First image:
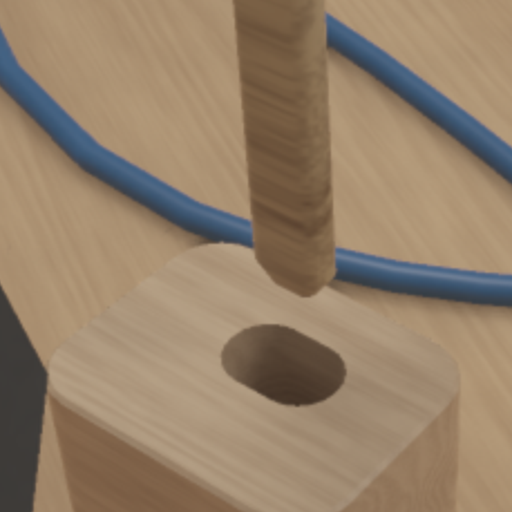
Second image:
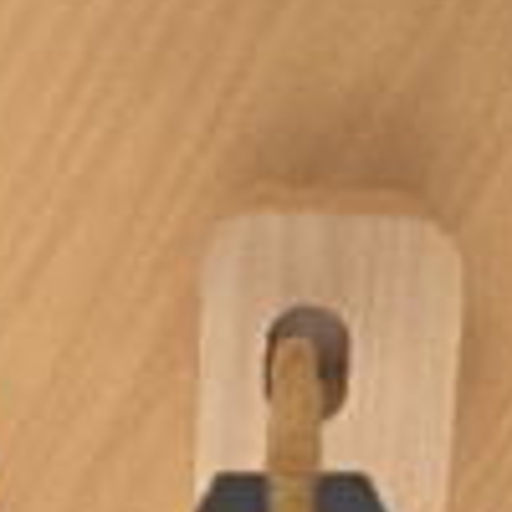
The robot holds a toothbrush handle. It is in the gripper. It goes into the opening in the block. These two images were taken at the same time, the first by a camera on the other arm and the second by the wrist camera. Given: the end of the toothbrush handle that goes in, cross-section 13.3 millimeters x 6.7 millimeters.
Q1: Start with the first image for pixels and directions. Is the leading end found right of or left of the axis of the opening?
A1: right
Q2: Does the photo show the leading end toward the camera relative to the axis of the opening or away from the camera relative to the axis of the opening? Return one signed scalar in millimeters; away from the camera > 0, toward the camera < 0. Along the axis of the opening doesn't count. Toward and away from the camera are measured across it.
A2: 0.4
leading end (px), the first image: [296, 282]
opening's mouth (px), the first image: [283, 364]
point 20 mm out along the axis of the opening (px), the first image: [276, 266]
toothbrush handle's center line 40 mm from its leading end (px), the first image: [281, 53]
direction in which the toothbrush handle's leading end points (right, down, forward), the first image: [-0.04, 0.75, 0.66]
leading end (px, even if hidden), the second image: [294, 374]
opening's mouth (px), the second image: [307, 366]
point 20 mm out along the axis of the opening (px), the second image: [308, 391]
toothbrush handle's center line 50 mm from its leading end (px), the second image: [293, 454]
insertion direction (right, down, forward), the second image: [0.02, -0.25, 0.97]
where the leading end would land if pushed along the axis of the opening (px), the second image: [294, 355]
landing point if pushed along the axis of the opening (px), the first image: [301, 360]
